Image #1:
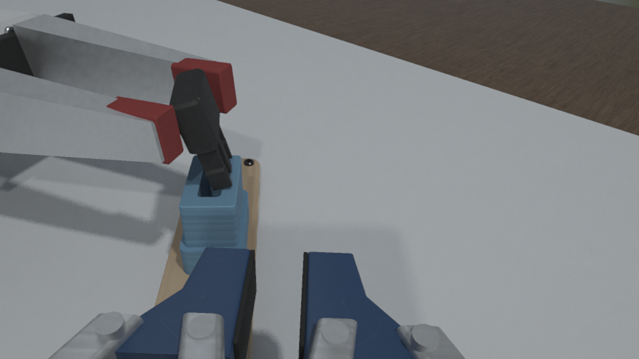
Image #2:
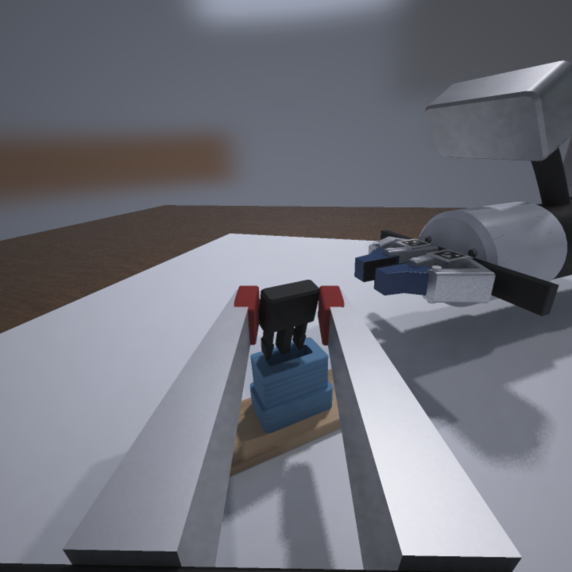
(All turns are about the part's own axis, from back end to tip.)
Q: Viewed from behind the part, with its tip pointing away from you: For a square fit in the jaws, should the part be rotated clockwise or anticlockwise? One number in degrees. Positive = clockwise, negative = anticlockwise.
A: 28.4

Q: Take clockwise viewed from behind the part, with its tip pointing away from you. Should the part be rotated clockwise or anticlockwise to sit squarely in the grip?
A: clockwise

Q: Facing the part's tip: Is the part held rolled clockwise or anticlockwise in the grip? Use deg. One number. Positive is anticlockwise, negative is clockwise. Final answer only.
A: -28.4
